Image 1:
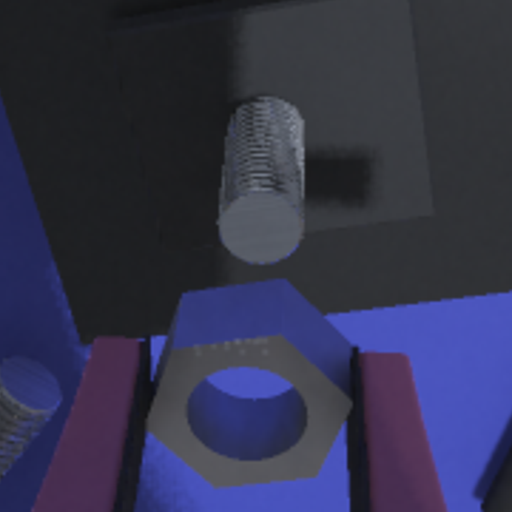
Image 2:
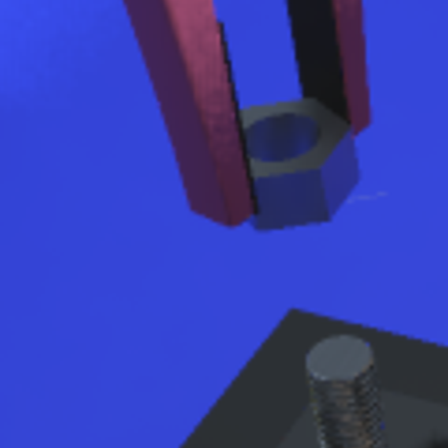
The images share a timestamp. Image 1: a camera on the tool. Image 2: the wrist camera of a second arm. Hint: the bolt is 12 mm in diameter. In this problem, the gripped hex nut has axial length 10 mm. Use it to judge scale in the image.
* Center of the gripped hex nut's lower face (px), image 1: (251, 354)
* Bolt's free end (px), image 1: (260, 230)
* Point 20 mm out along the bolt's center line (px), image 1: (256, 317)
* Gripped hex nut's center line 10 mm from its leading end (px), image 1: (246, 414)
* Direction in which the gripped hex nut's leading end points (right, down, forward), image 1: [0.10, -0.54, 0.84]
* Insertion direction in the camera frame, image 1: [0.08, -0.54, 0.84]
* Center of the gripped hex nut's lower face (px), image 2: (291, 191)
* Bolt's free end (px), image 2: (339, 356)
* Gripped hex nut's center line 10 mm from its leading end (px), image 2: (280, 138)
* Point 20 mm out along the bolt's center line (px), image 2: (323, 262)
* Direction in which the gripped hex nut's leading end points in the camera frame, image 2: [0.08, 0.73, 0.68]
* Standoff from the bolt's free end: 32.7 mm
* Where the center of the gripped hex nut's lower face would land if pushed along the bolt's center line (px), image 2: (319, 349)
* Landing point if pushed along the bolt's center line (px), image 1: (259, 203)
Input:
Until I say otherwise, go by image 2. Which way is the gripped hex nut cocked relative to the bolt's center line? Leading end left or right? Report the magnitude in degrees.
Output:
1° right
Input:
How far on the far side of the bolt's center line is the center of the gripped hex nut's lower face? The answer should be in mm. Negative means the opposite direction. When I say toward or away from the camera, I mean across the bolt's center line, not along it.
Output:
2.8
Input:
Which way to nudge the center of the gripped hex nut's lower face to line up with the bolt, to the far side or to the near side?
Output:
Near side
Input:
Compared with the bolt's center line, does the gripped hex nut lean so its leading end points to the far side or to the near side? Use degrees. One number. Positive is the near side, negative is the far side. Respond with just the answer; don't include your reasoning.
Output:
-1
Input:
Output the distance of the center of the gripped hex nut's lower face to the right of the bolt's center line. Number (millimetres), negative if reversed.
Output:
-3.1
